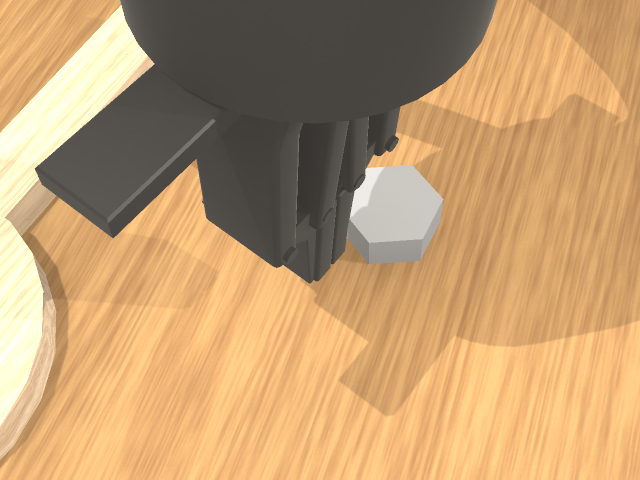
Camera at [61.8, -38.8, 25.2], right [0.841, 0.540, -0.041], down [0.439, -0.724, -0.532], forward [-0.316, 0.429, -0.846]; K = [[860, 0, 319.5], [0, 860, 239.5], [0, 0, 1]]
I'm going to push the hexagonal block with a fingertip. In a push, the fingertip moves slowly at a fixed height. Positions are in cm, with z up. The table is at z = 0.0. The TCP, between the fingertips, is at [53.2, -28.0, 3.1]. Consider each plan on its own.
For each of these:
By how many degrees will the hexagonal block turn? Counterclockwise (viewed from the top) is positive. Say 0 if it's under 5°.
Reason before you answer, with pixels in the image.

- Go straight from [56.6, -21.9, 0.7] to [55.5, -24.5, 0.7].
Center of mass: [390, 214]
Path: [485, 196] to [418, 236]
Looking along the push, its line passes 1.3 cm left of the center of mass.
Pushing on the left turns it clockwise.
Answer: -48

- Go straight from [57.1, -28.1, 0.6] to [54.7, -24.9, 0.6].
Center of mass: [390, 214]
Path: [406, 345] to [393, 238]
The line of the push goes through the center of mass.
That leaves almost no lever to turn it.
Answer: 0
